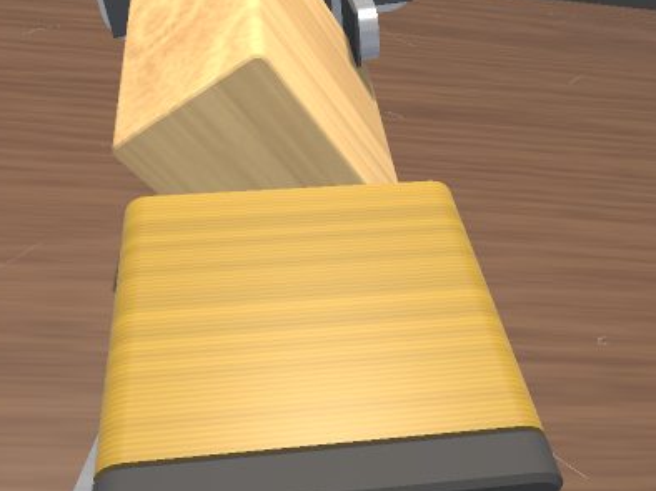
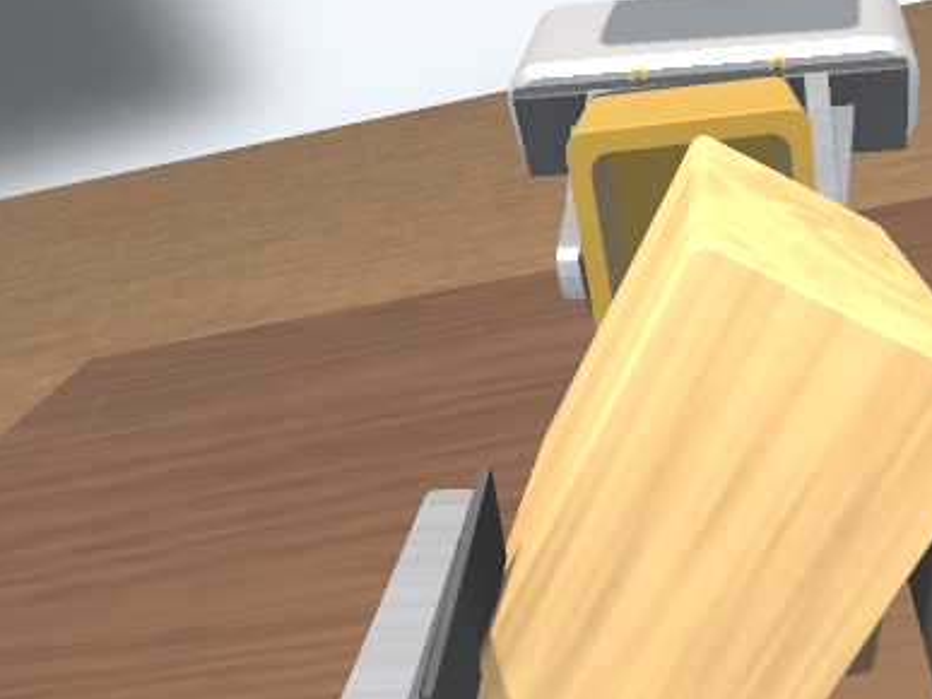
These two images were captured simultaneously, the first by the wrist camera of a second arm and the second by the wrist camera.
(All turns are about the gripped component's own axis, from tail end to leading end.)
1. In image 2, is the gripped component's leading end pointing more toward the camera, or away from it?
away
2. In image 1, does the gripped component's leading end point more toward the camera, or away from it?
toward
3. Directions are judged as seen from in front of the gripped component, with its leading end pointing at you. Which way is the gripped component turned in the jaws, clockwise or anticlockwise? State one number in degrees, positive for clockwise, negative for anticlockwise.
-28.1
